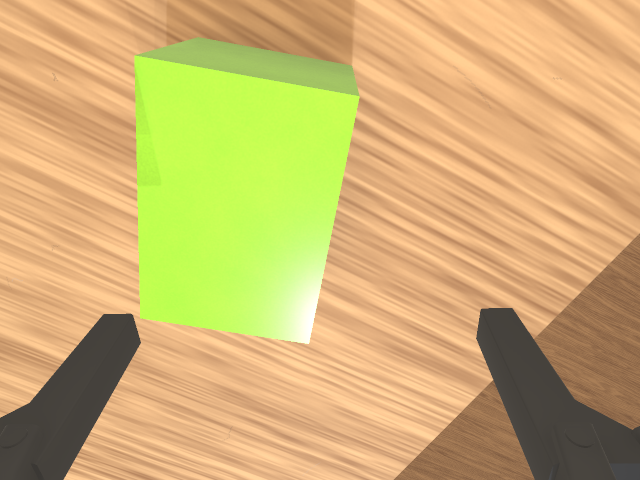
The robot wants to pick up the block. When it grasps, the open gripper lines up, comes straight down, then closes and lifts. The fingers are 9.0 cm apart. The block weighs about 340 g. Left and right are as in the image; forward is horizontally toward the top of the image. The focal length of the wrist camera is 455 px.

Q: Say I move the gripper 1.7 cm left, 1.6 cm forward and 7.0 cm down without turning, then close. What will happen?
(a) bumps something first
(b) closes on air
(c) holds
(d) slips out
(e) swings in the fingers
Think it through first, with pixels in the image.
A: Open fingertips: (154, 179) and (388, 173)
Their height above the table: 3.4 cm
Way in: clear.
The fingers overlap it by 3.2 cm from their tips.
Width at the pads: 6.5 cm
Once gripped, the pads press on it about 10° from head-on.
Weight: about 340 g
Center of mass: (251, 185), 0.4 cm horizontally from the middle of where it's gripped
The pads can hold that.
Answer: c
